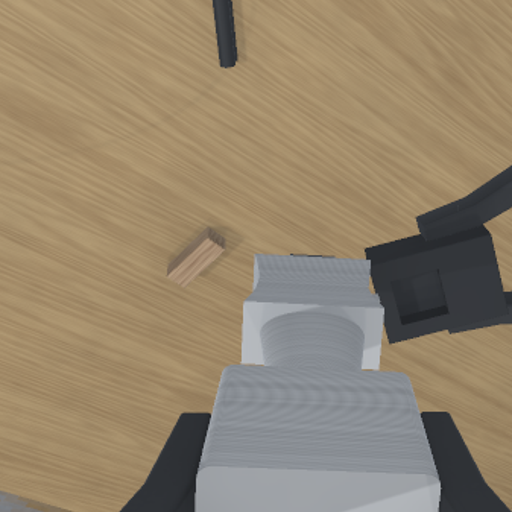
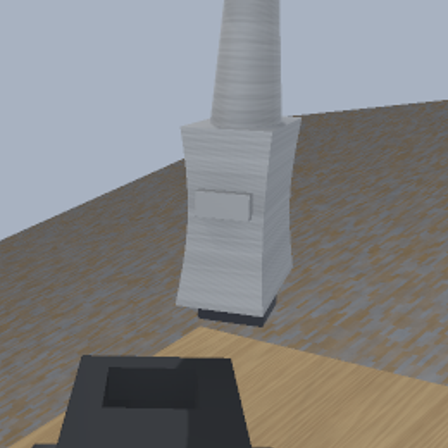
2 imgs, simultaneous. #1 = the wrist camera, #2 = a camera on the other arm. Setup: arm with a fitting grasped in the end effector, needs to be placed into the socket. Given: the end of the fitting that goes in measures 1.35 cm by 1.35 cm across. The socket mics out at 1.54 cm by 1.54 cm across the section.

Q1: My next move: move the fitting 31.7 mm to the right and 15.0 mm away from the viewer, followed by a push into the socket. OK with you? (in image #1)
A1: Not yet. Twist the fitting 19° anticlockwise, as seen from its tail end. Then make that move, and push it straight in.
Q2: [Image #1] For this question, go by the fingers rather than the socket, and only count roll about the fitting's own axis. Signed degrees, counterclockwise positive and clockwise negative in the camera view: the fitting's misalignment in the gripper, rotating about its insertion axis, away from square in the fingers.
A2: -3°
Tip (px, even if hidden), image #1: (311, 275)
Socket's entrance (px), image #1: (419, 297)
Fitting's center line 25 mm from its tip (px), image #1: (311, 310)
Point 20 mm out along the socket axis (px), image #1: (431, 326)
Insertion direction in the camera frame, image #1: [-0.01, -0.23, 0.97]
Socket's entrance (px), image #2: (151, 386)
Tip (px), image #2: (237, 312)
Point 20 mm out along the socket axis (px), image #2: (154, 270)
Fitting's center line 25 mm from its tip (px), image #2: (243, 194)
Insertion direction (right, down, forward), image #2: [-0.03, 0.98, 0.19]
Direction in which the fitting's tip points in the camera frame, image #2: [-0.03, 0.98, 0.20]
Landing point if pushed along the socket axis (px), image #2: (237, 324)
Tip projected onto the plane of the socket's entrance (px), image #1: (311, 271)
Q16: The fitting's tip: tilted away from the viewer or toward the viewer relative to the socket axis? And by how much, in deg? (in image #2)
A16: 1° away
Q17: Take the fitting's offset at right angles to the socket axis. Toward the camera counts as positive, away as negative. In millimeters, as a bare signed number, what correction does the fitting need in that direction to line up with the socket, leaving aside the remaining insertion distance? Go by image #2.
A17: 31.5
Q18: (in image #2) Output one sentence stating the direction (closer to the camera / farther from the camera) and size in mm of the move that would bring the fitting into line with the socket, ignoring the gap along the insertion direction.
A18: Move it 31.5 mm closer to the camera.
